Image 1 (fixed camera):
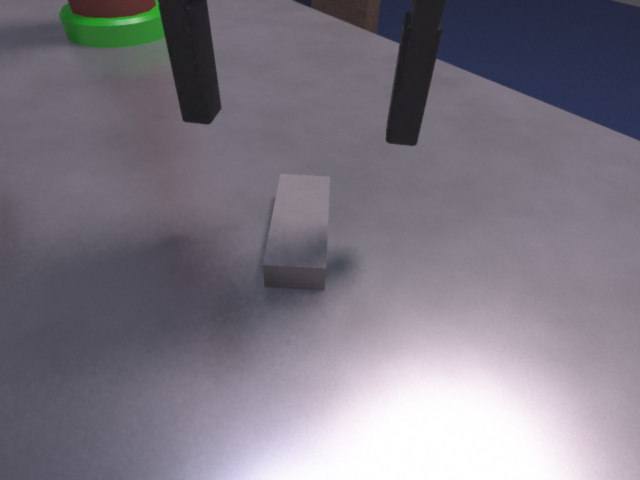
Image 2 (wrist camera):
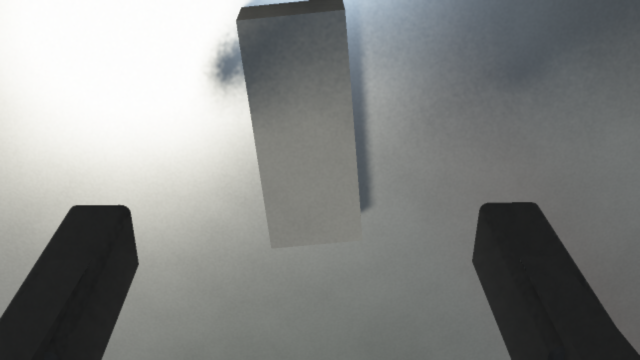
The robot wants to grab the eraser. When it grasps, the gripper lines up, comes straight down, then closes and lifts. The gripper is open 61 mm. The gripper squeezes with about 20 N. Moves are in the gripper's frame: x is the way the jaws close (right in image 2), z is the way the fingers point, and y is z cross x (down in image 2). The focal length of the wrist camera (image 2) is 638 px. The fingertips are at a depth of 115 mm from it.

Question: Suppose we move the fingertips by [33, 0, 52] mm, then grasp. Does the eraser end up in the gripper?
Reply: No

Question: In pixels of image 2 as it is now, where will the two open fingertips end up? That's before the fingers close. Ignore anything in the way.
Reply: [316, 123] and [556, 122]

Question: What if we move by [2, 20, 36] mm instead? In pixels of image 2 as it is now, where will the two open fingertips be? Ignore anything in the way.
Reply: [188, 224] and [438, 222]

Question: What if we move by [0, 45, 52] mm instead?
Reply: [199, 271] and [413, 269]
